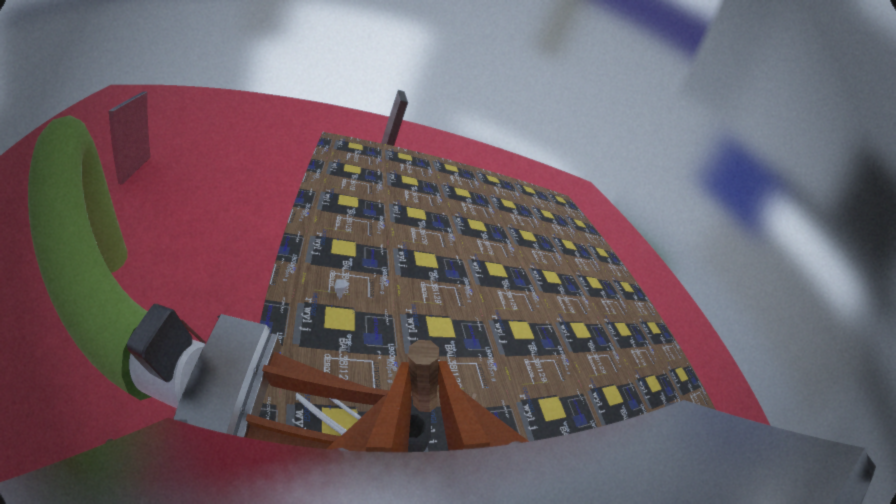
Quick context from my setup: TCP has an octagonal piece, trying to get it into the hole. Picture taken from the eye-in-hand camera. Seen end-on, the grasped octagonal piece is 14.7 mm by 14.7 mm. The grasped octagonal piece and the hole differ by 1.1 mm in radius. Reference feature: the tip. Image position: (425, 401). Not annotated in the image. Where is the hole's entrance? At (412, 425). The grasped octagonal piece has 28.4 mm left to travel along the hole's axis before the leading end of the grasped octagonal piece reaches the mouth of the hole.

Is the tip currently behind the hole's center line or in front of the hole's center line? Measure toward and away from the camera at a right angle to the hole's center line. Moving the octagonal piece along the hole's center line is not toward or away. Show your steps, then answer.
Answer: Tip at (425, 401), hole at (412, 425)
Gap along the axis ≈ 28.4 mm
Pushed straight in, it lands at (420, 416)
Its miss has a component of 10.9 px away from the viewer
Scale that way ≈ 1.31 px/mm
Offset = 10.9 / 1.31 = 8.3 mm
Answer: Behind
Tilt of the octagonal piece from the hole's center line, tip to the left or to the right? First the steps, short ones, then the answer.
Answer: Tip at (425, 401)
50 mm back along its center line: (423, 356)
If it were straight, that would be at (437, 362)
The difference has a component of 15.2 px to the left
At about 2.03 px/mm, that's 15.2 / 2.03 = 7.5 mm
Its back end leans asin(7.5 / 50) = 9° that way, so its tip points to the right
Answer: Right
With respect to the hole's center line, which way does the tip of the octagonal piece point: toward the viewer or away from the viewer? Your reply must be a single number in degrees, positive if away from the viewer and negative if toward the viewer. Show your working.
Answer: Tip at (425, 401)
50 mm back along its center line: (423, 356)
If it were straight, that would be at (437, 362)
The difference has a component of 2.2 px away from the viewer
At about 1.69 px/mm, that's 2.2 / 1.69 = 1.3 mm
Its back end leans asin(1.3 / 50) = 1° that way, so its tip points toward the viewer
Answer: -1
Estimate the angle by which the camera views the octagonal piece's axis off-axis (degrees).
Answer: 27°
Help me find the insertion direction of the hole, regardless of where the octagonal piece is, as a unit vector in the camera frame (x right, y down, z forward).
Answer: [-0.18, 0.76, 0.62]
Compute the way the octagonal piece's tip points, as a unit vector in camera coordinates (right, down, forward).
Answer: [-0.04, 0.81, 0.59]
